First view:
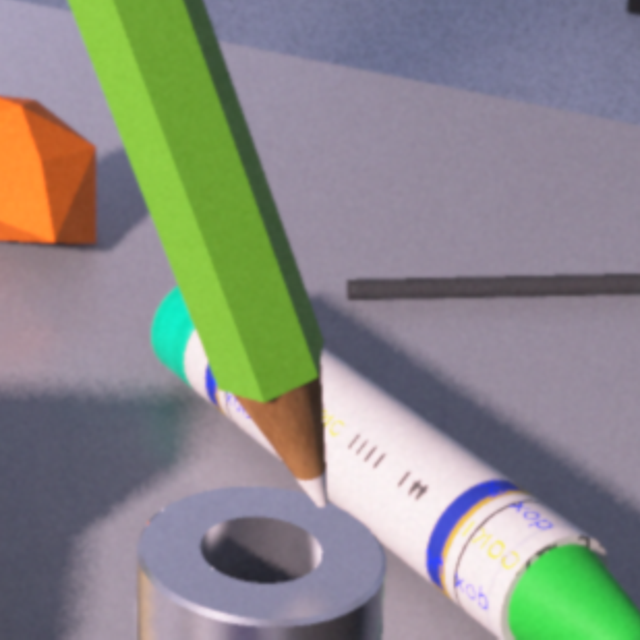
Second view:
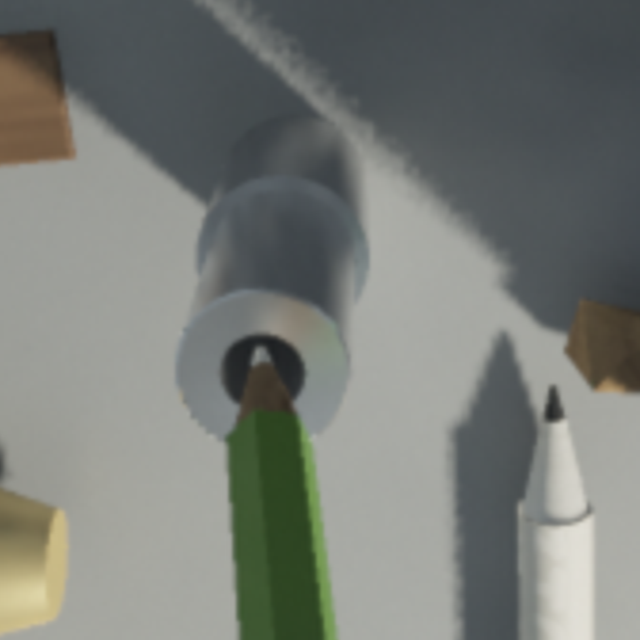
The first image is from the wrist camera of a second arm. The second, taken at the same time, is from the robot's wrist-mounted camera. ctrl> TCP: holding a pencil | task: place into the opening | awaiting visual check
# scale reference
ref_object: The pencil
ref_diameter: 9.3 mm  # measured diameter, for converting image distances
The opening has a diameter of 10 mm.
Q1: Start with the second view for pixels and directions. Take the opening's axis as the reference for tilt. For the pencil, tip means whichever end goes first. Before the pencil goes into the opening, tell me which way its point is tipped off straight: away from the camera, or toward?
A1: Toward
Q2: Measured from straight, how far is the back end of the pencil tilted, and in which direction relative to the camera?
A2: 17.2°, away from the camera
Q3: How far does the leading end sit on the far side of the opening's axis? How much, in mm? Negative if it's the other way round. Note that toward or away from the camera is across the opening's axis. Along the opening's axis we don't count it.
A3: -5
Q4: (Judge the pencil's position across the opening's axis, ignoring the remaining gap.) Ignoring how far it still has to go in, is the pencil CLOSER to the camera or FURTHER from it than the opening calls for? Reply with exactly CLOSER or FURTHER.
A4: CLOSER
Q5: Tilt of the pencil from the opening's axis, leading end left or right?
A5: left
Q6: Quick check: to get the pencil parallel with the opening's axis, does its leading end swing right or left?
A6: right
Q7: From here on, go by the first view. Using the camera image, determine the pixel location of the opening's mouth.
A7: [260, 549]
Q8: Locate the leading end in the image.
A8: [322, 502]
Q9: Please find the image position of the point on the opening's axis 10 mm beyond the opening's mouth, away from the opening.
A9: [263, 444]
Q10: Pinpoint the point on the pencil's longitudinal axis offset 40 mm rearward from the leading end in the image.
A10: [171, 95]
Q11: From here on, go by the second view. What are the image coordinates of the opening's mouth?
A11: [262, 373]
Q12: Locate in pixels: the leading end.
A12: [260, 349]
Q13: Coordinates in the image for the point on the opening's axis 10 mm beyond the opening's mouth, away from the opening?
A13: [256, 409]
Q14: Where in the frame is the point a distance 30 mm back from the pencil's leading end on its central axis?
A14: [280, 551]
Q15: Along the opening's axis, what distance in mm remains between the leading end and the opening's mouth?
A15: 5 mm
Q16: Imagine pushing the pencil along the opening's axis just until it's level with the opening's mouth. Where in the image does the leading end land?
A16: [263, 334]
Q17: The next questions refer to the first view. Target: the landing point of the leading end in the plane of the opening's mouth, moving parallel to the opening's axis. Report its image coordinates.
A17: [320, 552]
